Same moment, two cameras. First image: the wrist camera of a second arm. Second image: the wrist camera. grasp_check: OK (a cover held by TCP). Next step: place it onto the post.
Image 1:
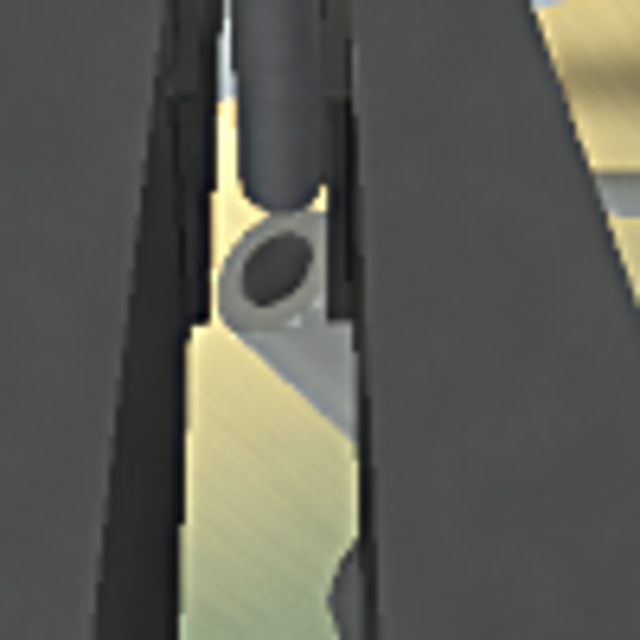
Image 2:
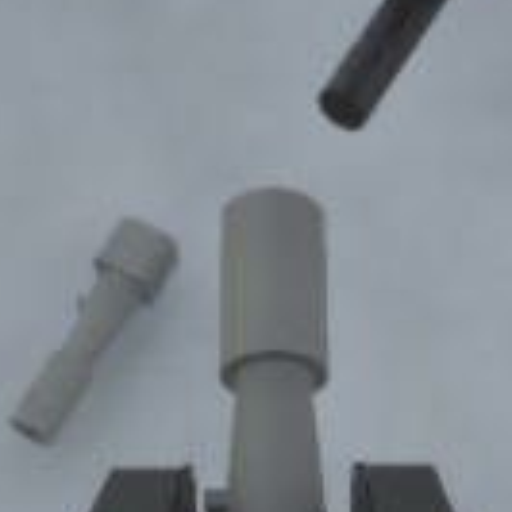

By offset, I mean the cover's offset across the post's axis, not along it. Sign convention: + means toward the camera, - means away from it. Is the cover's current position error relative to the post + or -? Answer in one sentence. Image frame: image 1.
The error is -.
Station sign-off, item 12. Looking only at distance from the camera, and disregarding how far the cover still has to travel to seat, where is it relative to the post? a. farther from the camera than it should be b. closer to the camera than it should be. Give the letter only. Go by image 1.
a
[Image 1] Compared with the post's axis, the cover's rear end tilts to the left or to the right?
Right
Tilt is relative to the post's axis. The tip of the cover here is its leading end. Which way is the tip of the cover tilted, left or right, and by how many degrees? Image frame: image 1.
Left, 30 degrees
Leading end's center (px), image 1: (276, 268)
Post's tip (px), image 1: (281, 180)
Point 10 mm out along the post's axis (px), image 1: (284, 271)
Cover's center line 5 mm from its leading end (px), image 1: (312, 303)
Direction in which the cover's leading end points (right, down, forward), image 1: [-0.52, -0.58, -0.63]
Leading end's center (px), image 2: (273, 216)
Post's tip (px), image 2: (341, 110)
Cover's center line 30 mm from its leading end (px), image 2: (274, 480)
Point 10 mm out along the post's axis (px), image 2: (294, 180)
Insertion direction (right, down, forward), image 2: [0.49, -0.82, 0.30]
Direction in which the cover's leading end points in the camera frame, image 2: [-0.01, -0.94, 0.34]
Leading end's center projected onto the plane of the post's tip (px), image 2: (335, 124)
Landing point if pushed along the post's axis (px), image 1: (271, 149)
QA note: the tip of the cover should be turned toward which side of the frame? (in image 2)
Right
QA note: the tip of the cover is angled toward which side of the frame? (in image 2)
Left
